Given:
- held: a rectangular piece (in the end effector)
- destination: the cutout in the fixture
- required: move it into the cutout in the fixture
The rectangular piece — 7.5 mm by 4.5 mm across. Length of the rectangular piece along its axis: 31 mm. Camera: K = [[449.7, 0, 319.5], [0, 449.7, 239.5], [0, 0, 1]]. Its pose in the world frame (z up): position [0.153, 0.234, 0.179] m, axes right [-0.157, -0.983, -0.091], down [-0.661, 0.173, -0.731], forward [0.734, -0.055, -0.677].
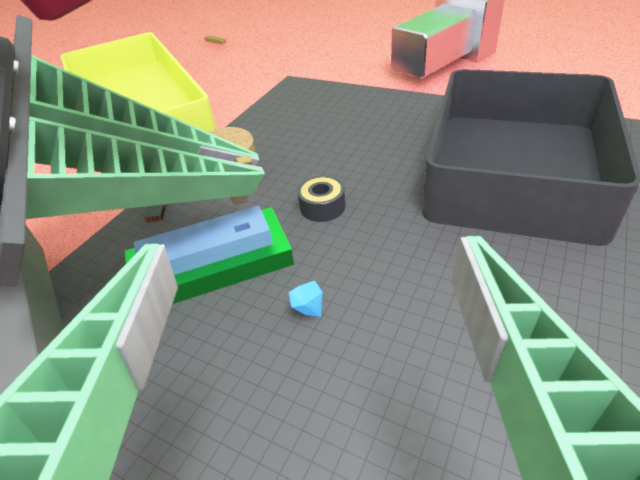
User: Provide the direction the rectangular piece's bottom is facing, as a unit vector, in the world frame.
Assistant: [0.18, 0.28, -0.94]
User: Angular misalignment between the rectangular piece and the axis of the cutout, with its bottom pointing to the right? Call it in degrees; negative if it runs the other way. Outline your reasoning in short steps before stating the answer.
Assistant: Bottom at [238, 201]
30 mm back along its center line: [243, 160]
If it were straight, that would be at [226, 154]
The difference has a component of 15.4 px to the right
At about 2.03 px/mm, that's 15.4 / 2.03 = 7.6 mm
Its rear end leans asin(7.6 / 30) = 15° that way, so its bottom points to the left
So: -15
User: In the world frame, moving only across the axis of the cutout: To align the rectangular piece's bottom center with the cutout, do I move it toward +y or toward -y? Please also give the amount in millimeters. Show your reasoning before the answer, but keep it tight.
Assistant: Move to the right ≈ -1.9 mm, along [0.14, -0.99, 0.00]
Move further from the camera ≈ -10.7 mm, along [0.99, 0.14, 0.00]
y: -1.9 × -0.99 + -10.7 × 0.14 = 0.4 mm
So: +y, 0.4 mm
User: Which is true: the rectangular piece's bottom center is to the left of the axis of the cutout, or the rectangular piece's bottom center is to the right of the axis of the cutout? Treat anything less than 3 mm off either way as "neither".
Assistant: neither
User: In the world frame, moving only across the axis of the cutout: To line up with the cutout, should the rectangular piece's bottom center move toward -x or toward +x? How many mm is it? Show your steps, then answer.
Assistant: Move to the right ≈ -1.9 mm, along [0.14, -0.99, 0.00]
Move further from the camera ≈ -10.7 mm, along [0.99, 0.14, 0.00]
x: -1.9 × 0.14 + -10.7 × 0.99 = -10.9 mm
So: -x, 10.9 mm
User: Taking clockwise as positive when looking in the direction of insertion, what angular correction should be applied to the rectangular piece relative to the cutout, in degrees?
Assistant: 10°
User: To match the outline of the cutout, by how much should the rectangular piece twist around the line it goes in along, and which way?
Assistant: Clockwise, 10°.
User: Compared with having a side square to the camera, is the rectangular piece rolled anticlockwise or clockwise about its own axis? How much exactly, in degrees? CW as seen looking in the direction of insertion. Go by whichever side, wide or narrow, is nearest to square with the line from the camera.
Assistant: Anticlockwise, 28°
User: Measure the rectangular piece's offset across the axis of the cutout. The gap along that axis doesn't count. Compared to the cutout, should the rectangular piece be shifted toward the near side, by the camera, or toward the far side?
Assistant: Toward the near side, 10.7 mm.
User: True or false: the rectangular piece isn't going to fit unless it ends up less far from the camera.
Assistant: True
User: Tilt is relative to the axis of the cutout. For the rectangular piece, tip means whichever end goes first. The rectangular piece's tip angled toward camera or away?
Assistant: away
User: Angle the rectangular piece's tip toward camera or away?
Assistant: toward
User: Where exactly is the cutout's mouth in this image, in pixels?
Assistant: [242, 227]
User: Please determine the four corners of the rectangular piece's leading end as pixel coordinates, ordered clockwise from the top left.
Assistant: [232, 200], [243, 198], [245, 202], [234, 205]
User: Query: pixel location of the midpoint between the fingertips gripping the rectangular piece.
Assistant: [254, 174]
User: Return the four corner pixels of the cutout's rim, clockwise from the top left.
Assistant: [233, 226], [248, 222], [250, 228], [235, 232]
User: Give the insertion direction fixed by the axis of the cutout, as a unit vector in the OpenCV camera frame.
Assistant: [0.09, 0.73, 0.68]
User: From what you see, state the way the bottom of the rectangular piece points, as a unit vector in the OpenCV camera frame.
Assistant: [-0.22, 0.62, 0.76]
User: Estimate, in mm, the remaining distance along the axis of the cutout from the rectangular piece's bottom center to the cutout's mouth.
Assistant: 9.4 mm
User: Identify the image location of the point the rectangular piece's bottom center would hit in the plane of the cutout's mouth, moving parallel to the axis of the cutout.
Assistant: [242, 214]
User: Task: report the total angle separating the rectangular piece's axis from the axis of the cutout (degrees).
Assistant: 19°
